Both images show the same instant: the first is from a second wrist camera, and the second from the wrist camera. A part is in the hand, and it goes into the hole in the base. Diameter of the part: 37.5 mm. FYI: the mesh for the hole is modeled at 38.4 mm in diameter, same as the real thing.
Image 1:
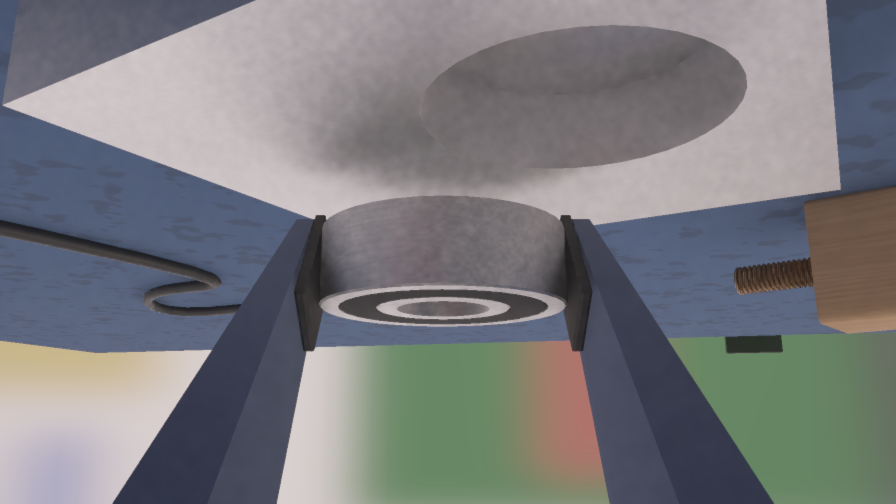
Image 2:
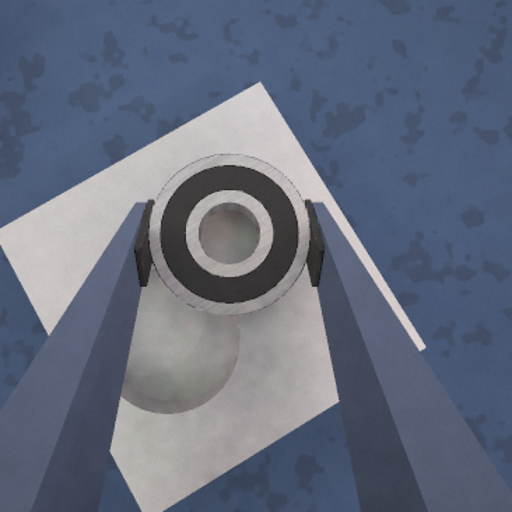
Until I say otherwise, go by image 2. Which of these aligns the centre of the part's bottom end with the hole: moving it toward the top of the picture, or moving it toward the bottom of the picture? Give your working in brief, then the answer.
Leading end at (229, 237), hole at (168, 339)
Gap along the axis ≈ 8.1 mm
Pushed straight in, it lands at (229, 239)
Its miss has a component of 99.4 px toward the top of the picture
Scale that way ≈ 3.73 px/mm
Offset = 99.4 / 3.73 = 26.6 mm
Answer: Down

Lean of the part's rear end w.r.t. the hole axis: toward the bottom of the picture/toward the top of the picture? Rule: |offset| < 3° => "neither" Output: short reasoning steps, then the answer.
Leading end at (229, 237)
10 mm back along its center line: (229, 233)
If it were straight, that would be at (229, 233)
The difference has a component of 0.4 px toward the bottom of the picture
At about 4.27 px/mm, that's 0.4 / 4.27 = 0.1 mm
Its rear end leans asin(0.1 / 10) = 1° that way, so its leading end points toward the top of the picture
Answer: neither
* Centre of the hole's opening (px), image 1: (576, 112)
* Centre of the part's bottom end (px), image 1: (443, 234)
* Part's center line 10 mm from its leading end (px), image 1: (443, 297)
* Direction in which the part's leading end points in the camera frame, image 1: [0.00, -0.97, 0.24]
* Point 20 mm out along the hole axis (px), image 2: (156, 352)
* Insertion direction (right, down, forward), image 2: [0.00, 0.11, 0.99]
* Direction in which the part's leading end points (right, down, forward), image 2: [0.00, 0.10, 0.99]
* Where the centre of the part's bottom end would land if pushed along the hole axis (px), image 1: (443, 185)

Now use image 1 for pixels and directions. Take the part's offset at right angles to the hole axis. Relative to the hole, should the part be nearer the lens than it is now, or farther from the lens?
Nearer
